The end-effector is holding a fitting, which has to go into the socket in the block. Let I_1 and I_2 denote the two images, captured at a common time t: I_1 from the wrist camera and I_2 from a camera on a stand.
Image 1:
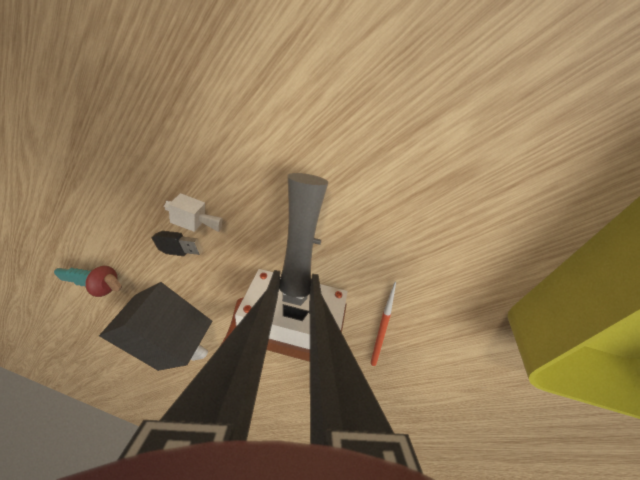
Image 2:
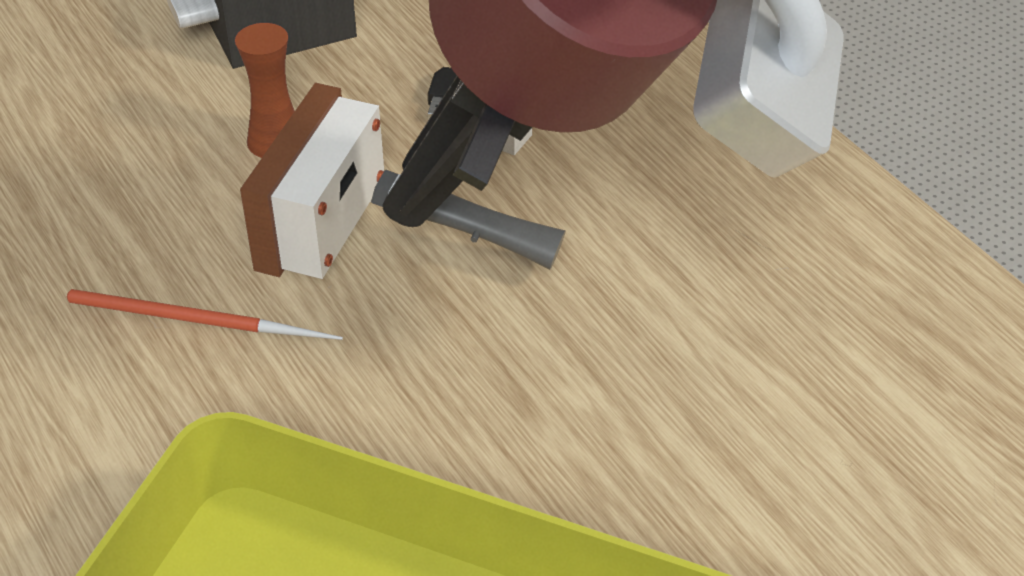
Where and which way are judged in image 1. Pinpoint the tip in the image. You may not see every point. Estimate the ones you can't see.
(293, 300)
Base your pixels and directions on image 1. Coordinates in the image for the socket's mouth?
(294, 313)
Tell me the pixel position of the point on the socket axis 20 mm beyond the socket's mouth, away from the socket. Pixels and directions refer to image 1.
(296, 293)
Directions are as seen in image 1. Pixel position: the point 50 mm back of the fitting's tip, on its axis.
(302, 226)
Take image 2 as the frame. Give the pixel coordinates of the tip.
(378, 184)
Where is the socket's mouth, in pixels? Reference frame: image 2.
(347, 179)
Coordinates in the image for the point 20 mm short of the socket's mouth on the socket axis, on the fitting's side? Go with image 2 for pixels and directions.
(394, 190)
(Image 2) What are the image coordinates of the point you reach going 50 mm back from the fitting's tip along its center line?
(497, 228)
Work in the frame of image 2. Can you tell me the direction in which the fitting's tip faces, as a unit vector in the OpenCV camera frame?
[-0.93, -0.35, 0.08]
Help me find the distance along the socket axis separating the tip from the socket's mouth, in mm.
12.5 mm
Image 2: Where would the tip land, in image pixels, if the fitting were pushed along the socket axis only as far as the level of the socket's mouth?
(349, 177)
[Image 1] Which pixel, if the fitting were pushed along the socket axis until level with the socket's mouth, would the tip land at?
(291, 311)
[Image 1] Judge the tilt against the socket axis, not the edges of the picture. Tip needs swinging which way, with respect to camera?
Away from the camera.
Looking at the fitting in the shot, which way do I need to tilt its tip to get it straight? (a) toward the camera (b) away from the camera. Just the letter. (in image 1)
b
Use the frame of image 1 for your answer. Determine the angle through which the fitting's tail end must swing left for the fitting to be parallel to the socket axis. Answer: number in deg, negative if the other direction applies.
1
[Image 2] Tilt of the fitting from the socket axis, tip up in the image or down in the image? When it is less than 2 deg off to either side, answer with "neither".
Up
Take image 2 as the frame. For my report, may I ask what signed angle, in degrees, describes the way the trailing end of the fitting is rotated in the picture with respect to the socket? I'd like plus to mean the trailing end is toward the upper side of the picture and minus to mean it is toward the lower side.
-7°
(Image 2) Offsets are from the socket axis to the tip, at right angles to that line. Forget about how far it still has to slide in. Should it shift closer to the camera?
Yes
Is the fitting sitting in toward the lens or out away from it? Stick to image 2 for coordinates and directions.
out
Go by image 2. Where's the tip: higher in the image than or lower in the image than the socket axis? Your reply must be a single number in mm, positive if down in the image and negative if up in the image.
-0.9
